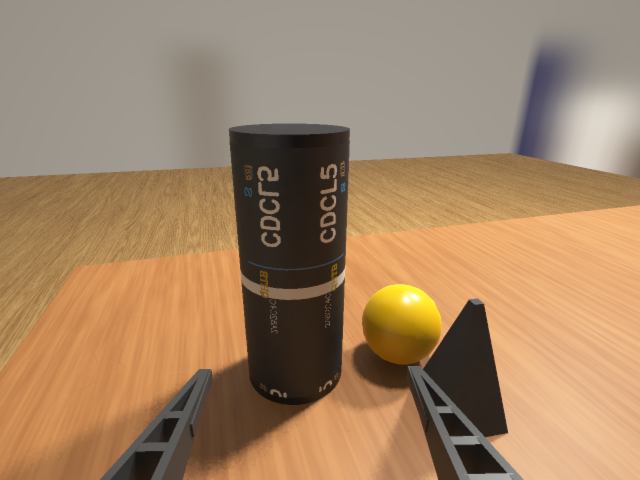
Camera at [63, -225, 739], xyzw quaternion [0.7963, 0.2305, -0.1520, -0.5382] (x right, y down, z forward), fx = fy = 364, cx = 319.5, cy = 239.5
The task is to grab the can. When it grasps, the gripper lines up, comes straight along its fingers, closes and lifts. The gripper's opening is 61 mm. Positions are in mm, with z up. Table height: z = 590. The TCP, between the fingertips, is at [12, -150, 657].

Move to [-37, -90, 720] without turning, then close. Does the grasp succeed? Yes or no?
Yes

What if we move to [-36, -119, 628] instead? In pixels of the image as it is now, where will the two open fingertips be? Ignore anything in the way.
[197, 343] and [325, 342]

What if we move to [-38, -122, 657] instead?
[181, 292] and [320, 291]
